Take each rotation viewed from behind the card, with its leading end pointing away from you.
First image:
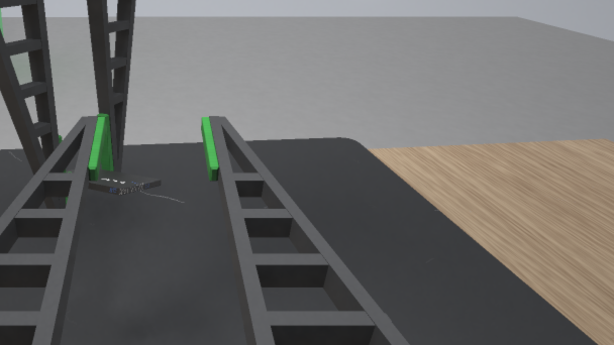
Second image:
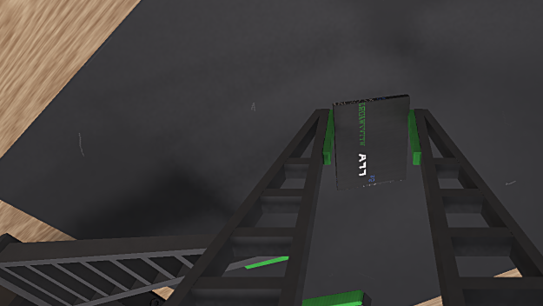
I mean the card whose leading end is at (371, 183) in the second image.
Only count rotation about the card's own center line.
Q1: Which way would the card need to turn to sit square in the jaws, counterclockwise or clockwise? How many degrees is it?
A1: 15° clockwise
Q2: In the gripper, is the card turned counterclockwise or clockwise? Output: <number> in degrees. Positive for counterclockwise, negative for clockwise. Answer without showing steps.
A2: +15
